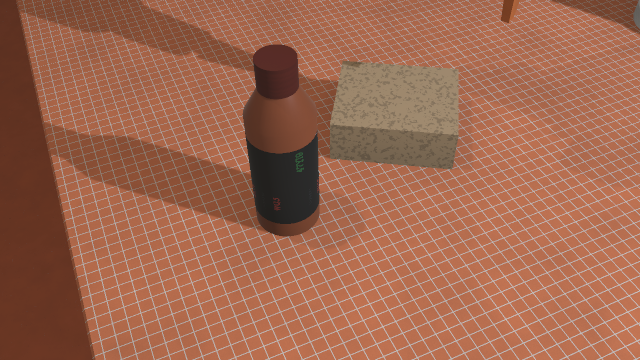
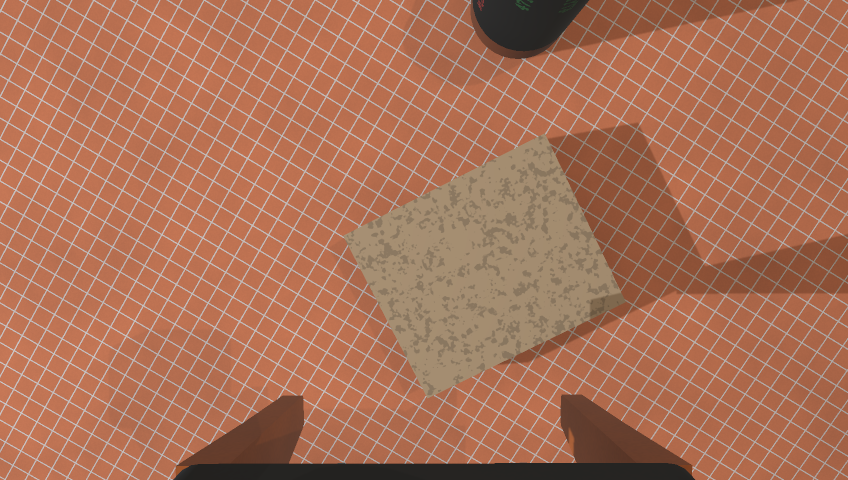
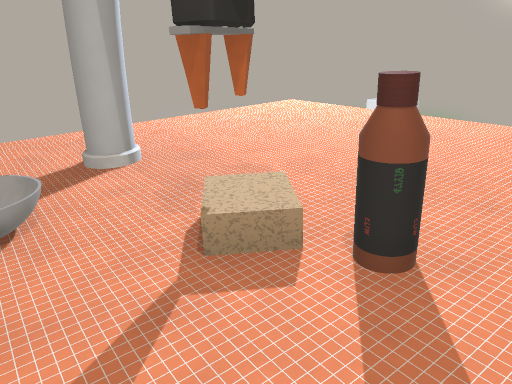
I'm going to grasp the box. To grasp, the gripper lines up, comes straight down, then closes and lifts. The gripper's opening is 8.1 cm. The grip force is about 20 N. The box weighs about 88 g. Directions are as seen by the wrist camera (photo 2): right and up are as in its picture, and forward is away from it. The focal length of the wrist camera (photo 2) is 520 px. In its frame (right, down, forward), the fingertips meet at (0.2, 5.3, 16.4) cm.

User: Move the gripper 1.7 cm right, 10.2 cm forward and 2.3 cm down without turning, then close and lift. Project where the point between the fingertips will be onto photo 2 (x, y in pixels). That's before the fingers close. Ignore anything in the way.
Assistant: (462, 389)

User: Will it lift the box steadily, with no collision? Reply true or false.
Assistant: false

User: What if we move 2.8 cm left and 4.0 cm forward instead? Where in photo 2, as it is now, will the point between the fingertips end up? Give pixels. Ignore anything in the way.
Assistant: (357, 376)

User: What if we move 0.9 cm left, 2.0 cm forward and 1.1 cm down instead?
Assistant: (405, 422)

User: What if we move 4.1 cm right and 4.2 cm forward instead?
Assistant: (534, 375)

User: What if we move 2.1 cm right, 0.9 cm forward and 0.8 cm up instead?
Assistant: (494, 376)

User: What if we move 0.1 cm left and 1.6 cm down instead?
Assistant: (428, 459)

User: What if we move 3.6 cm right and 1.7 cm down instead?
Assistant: (544, 463)

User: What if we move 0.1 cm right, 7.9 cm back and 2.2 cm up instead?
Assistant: (445, 434)
